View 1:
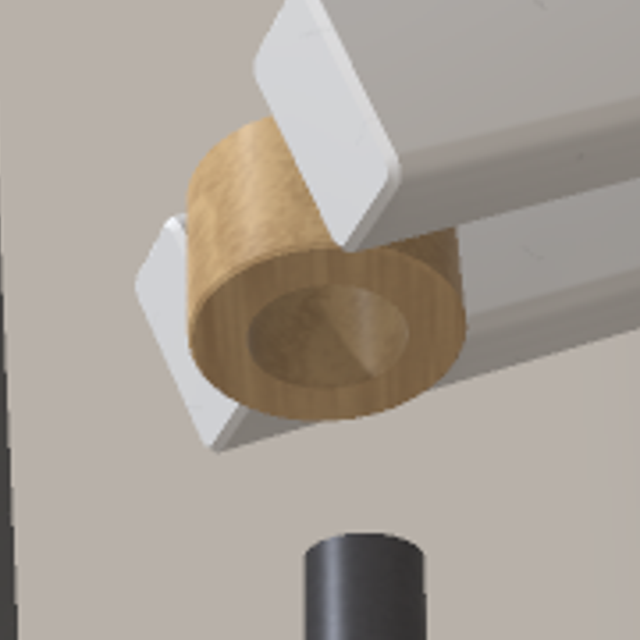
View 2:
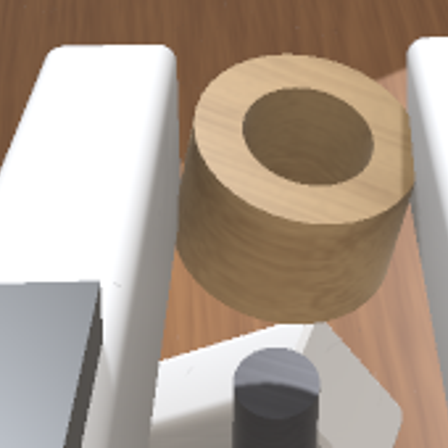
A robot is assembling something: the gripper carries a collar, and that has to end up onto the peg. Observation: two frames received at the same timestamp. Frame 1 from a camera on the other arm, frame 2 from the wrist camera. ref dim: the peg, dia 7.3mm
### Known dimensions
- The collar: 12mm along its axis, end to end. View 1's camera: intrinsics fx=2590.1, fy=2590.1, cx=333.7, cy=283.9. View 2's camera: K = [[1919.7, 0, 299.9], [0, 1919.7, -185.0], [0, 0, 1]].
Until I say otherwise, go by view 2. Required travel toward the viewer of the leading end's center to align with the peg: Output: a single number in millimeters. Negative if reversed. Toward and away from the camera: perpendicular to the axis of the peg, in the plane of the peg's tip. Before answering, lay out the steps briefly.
View 2: leading end at (281, 237), peg at (276, 382)
View 1: leading end at (327, 338), peg at (364, 560)
Let g be the gap along the axis, d the offset away from view 2's camera, and s the offset to the right in view 2
s ≈ 0.1 mm
In view 2 it looks 11.2 mm out along the axis: 0.62 g + 0.79 d = 11.2
In view 1 it looks 14.0 mm out along the axis: 0.9 g + 0.13 d - 0.42 s = 14.0
Solving: g = 15.3 mm, d = 2.2 mm
Answer: 2.2
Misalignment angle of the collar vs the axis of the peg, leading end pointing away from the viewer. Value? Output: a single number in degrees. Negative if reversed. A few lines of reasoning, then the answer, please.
Leading end at (281, 237)
10 mm back along its center line: (304, 151)
If it were straight, that would be at (284, 148)
The difference has a component of 0.8 px toward the viewer
At about 9.33 px/mm, that's 0.8 / 9.33 = 0.1 mm
Its rear end leans asin(0.1 / 10) = 1° that way, so its leading end points away from the viewer
Answer: 1
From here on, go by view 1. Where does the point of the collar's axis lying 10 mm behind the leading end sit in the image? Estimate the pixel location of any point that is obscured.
(320, 221)
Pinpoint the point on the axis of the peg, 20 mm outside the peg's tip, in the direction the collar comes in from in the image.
(359, 280)
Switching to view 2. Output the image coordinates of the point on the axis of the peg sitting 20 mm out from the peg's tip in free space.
(281, 217)
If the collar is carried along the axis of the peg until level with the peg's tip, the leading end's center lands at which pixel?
(277, 361)
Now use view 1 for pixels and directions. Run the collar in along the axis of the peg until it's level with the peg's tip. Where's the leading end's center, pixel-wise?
(329, 556)
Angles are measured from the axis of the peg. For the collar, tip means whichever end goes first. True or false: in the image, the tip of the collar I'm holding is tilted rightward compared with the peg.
True
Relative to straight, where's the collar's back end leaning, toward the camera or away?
It's leaning away from the camera.
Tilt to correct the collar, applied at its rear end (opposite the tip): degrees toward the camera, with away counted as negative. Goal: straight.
9°
